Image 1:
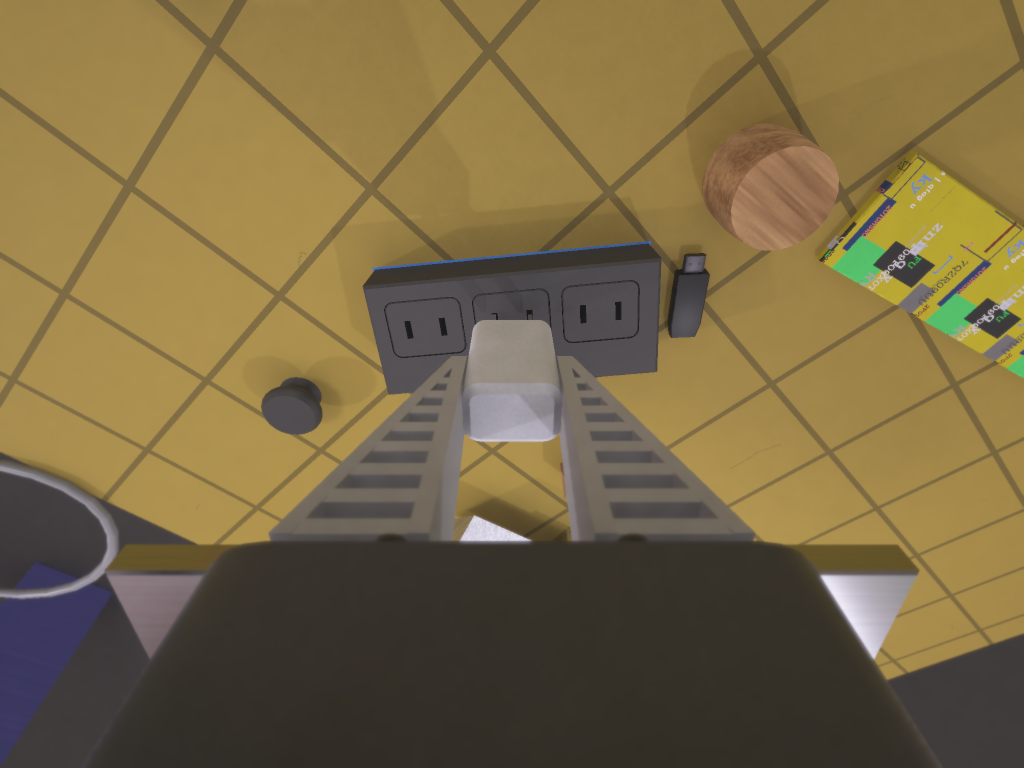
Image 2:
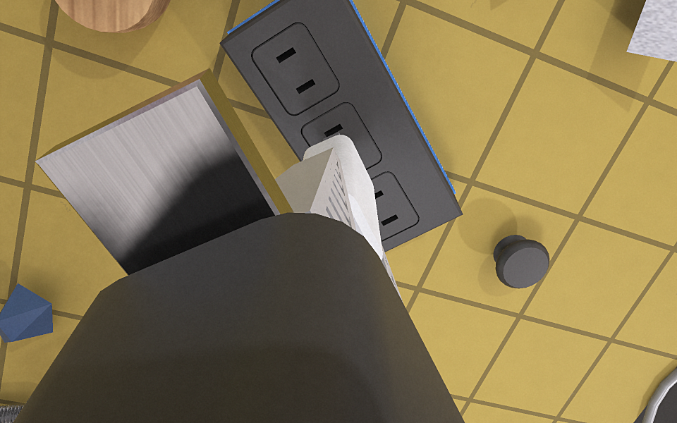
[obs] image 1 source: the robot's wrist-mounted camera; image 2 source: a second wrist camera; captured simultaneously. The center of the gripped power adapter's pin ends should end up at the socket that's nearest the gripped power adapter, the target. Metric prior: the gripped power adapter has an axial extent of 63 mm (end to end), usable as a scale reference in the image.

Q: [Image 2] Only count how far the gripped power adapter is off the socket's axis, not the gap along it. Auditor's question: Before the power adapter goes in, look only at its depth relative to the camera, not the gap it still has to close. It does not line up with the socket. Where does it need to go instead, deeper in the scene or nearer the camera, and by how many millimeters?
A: Nearer the camera, 0.8 mm
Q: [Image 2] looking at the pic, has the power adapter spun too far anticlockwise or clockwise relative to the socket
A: clockwise
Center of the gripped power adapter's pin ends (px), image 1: (511, 322)
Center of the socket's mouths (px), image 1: (512, 320)
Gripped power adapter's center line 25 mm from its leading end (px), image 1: (511, 352)
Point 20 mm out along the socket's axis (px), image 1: (512, 343)
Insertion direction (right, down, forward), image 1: [0.00, -0.48, 0.88]
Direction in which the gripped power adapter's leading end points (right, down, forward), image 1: [0.00, -0.48, 0.88]
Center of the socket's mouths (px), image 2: (342, 144)
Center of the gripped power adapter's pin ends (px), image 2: (339, 151)
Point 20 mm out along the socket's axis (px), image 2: (342, 165)
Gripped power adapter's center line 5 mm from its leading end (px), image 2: (339, 156)
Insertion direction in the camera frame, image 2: [0.00, -0.48, 0.88]
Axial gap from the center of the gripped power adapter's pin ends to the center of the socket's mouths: 0.0050 m
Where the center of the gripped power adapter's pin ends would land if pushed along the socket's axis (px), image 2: (339, 146)
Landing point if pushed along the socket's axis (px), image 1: (511, 317)
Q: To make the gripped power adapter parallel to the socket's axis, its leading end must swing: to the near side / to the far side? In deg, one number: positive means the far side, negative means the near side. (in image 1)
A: 0.0
